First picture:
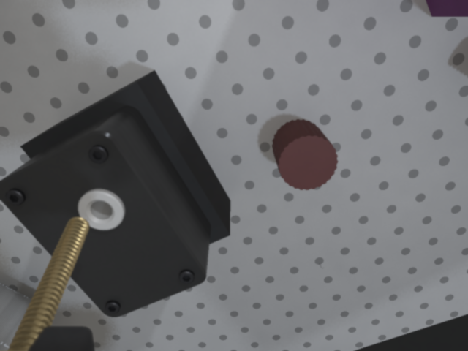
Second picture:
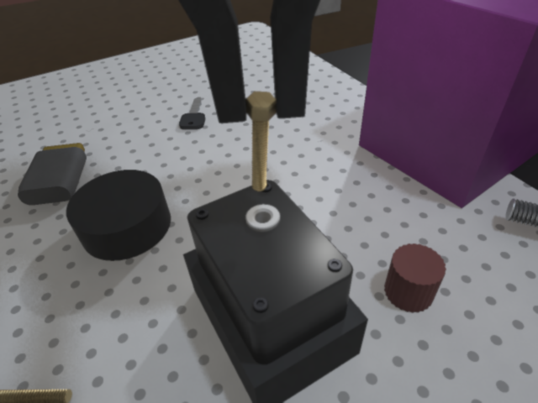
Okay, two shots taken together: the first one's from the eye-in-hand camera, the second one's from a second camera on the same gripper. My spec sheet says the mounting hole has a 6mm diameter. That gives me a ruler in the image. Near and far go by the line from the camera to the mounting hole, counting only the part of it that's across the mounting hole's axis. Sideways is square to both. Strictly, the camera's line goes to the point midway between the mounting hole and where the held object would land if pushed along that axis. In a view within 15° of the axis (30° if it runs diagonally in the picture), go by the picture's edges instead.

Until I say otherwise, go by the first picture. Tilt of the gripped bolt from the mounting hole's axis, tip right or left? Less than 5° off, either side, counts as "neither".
Left

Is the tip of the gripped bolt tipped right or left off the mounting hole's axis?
Left

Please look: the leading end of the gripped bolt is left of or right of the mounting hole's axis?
Left

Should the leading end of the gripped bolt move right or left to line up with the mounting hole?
Right

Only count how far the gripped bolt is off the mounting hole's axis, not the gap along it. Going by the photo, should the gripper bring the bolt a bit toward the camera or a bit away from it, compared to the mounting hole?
A bit away from the camera, 2 mm.

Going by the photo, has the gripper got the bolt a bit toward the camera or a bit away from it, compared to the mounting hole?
A bit toward the camera, 2 mm.

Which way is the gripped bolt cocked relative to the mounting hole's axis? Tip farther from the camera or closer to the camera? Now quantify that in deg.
Closer, 4°

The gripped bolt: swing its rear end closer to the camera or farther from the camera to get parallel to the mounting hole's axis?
Closer
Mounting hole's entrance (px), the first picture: [100, 212]
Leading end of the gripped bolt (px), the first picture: [79, 224]
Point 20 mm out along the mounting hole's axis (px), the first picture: [68, 259]
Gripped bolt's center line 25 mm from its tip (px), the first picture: [38, 319]
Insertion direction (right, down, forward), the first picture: [-0.01, -0.42, 0.91]
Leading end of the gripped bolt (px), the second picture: [258, 186]
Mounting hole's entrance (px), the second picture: [262, 215]
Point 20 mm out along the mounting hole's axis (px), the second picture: [258, 173]
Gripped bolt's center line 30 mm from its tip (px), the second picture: [260, 119]
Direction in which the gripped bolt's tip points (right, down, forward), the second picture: [-0.04, 0.61, 0.79]
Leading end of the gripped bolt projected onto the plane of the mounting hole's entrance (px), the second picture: [260, 209]
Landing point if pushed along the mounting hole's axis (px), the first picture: [96, 201]
